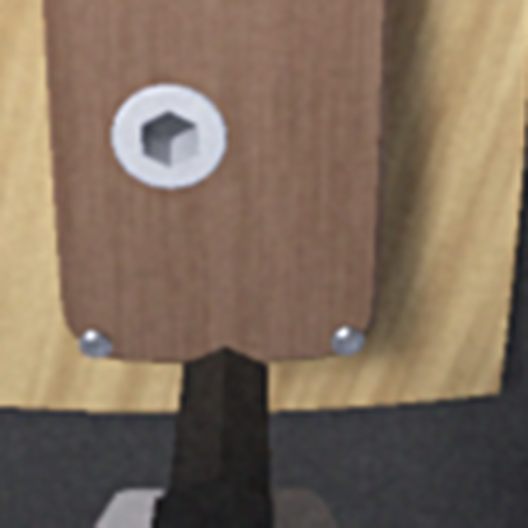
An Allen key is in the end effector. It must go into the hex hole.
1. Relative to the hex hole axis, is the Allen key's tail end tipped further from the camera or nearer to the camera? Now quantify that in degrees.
0 degrees
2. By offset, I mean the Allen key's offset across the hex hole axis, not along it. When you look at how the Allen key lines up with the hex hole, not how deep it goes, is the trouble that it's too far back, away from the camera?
No
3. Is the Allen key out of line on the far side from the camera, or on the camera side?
On the camera side, 1.0 mm.
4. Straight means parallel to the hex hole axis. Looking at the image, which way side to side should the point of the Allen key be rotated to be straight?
Left
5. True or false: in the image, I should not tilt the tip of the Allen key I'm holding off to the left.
False
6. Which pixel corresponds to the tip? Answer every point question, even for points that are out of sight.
(225, 379)
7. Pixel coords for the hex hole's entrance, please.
(169, 139)
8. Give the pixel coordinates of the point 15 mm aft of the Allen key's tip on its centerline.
(221, 479)
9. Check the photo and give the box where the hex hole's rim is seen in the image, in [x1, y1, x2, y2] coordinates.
[140, 111, 198, 166]
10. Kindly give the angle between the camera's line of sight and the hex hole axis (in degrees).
24 degrees
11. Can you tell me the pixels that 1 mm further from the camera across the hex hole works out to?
6.0
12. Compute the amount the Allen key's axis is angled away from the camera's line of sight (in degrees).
37 degrees
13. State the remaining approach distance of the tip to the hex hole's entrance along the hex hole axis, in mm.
60.8 mm
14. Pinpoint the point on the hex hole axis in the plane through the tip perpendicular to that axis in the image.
(150, 386)
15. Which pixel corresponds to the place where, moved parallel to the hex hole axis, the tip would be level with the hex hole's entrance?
(218, 134)
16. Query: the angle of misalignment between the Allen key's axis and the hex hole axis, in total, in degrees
3 degrees
